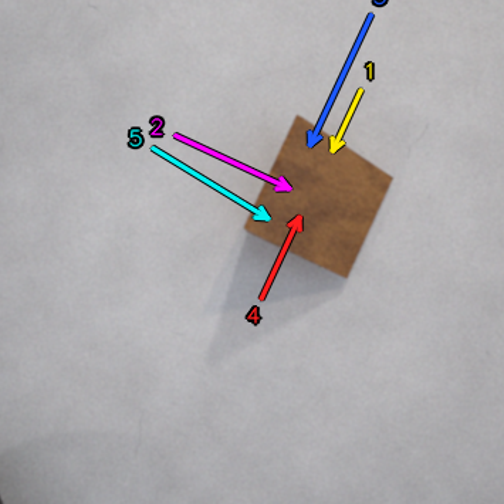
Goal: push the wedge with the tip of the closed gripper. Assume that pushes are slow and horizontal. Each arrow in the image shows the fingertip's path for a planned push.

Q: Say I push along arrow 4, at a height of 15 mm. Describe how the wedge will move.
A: It slides along with almost no turn.
